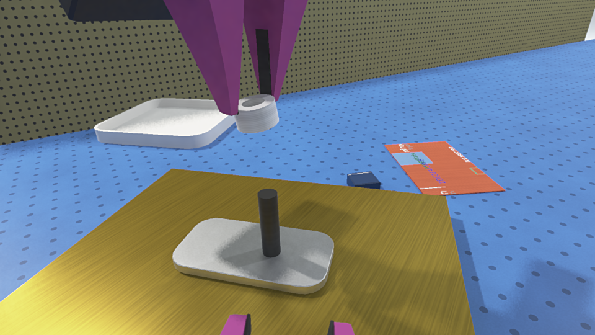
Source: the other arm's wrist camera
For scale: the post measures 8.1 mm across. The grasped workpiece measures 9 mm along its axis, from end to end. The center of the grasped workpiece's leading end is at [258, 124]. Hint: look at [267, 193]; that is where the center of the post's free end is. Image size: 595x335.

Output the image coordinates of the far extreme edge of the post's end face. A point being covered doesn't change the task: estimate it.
[266, 188]
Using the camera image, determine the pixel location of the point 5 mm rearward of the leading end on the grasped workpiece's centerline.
[255, 112]
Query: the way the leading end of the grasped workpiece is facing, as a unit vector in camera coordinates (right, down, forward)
[0.16, 0.85, 0.50]
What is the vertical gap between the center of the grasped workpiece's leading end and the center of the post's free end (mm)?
25.6
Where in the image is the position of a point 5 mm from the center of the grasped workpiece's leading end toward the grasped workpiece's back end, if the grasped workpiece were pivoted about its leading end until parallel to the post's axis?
[257, 112]
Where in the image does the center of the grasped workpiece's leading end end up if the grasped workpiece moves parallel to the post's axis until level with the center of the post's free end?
[262, 179]
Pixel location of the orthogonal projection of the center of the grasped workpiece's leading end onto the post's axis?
[263, 134]
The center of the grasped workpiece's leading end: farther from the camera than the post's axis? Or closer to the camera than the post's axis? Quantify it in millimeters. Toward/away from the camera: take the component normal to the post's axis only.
12.2 mm farther
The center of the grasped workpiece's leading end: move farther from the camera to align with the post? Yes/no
No
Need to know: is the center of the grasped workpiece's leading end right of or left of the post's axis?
Left
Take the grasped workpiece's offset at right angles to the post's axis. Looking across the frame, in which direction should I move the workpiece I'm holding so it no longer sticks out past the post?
To the right.
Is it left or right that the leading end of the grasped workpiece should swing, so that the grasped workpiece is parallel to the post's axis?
Left
